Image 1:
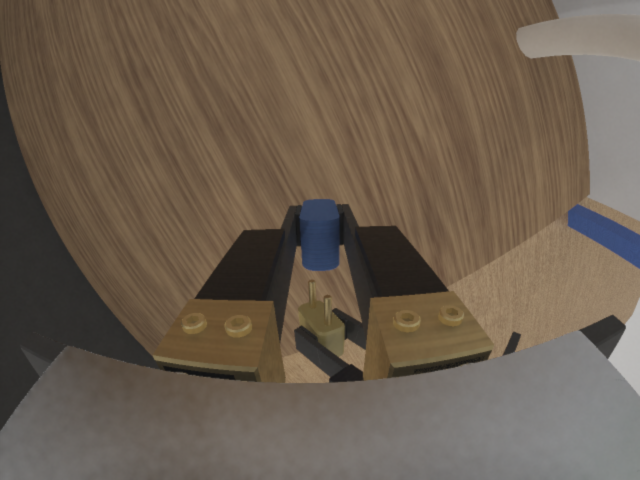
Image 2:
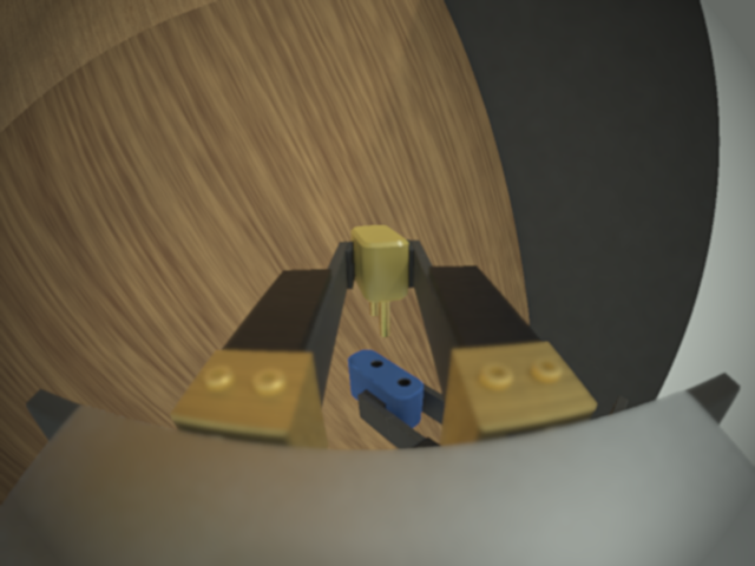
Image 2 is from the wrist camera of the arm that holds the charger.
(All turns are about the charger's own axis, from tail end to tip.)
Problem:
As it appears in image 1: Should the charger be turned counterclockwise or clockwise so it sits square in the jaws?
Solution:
Counterclockwise
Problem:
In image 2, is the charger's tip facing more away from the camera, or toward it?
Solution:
Away
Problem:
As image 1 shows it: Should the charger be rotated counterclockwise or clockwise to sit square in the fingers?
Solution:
Counterclockwise
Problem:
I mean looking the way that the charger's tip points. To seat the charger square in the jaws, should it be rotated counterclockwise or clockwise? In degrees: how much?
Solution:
Clockwise, 14°
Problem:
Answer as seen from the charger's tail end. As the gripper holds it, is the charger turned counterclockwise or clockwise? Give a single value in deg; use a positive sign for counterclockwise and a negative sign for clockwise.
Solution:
14
